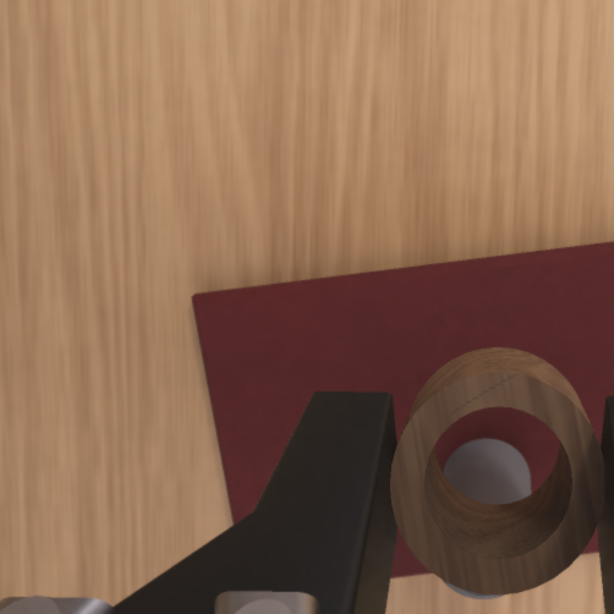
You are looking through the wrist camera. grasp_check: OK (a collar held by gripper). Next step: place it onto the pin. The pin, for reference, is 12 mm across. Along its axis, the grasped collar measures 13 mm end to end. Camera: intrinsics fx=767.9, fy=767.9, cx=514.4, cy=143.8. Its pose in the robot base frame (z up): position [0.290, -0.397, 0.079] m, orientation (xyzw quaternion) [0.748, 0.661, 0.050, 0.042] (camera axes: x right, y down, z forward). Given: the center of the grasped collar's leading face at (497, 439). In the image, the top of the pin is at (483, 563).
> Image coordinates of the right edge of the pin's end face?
(518, 564)
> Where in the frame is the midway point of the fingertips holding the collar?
(498, 453)
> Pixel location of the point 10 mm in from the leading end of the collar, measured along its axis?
(498, 472)
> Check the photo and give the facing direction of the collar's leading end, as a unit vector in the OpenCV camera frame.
[-0.03, 0.08, 1.00]
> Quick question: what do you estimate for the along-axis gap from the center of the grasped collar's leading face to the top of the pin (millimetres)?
3.4
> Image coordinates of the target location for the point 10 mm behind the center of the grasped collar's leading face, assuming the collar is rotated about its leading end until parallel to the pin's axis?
(497, 493)
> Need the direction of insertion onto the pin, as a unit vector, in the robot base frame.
[0.00, 0.00, -1.00]
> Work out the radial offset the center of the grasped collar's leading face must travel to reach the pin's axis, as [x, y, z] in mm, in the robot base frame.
[16.6, -3.7, 0.0]
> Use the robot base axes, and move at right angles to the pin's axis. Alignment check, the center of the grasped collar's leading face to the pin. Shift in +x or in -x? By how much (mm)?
16.6 mm +x
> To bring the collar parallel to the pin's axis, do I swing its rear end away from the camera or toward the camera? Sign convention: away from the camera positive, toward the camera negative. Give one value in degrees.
12
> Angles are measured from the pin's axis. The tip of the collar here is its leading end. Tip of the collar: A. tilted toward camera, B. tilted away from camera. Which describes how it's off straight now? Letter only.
B
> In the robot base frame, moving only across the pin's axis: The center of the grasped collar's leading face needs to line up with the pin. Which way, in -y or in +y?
-y
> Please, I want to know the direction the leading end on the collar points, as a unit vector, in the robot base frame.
[0.20, -0.04, -0.98]
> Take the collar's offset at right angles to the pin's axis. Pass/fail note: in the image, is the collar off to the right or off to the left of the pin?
Off to the right
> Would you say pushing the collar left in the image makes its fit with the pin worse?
No
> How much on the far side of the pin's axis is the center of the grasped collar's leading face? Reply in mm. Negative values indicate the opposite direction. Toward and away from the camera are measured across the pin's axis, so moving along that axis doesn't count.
-16.9
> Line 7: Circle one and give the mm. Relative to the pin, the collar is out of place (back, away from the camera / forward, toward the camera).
Forward, toward the camera, 16.9 mm
